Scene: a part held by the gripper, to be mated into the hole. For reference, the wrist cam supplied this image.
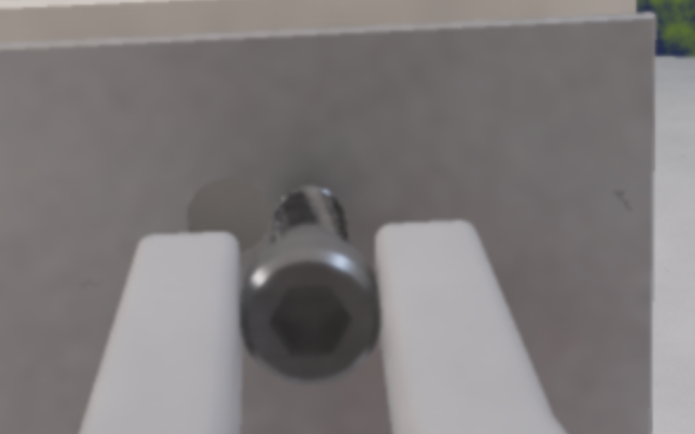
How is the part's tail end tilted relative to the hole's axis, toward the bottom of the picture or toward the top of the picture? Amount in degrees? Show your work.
Leading end at [309, 220]
30 mm back along its center line: [310, 306]
If it were straight, that would be at [313, 300]
The difference has a component of 6.3 px toward the bottom of the picture
At about 10.8 px/mm, that's 6.3 / 10.8 = 0.6 mm
Its tail end leans asin(0.6 / 30) = 1° that way, so its leading end points toward the top of the picture
Answer: Down, 1°

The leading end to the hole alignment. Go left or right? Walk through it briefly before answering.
Leading end at [309, 220], hole at [228, 219]
Gap along the axis ≈ 3.1 mm
Pushed straight in, it lands at [309, 213]
Its miss has a component of 80.4 px right
Scale that way ≈ 8.98 px/mm
Offset = 80.4 / 8.98 = 9.0 mm
Answer: Left

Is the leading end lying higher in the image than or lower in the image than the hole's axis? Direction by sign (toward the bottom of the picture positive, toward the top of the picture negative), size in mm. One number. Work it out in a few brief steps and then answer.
Leading end at [309, 220], hole at [228, 219]
Gap along the axis ≈ 3.1 mm
Pushed straight in, it lands at [309, 213]
Its miss has a component of 5.1 px toward the top of the picture
Scale that way ≈ 8.72 px/mm
Offset = 5.1 / 8.72 = 0.6 mm
Answer: -0.6
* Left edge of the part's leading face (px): [274, 220]
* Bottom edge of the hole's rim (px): [229, 259]
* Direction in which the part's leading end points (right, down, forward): [0.00, -0.25, 0.97]
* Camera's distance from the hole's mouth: 15.8 cm
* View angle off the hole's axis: 14°
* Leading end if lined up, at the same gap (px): [227, 225]
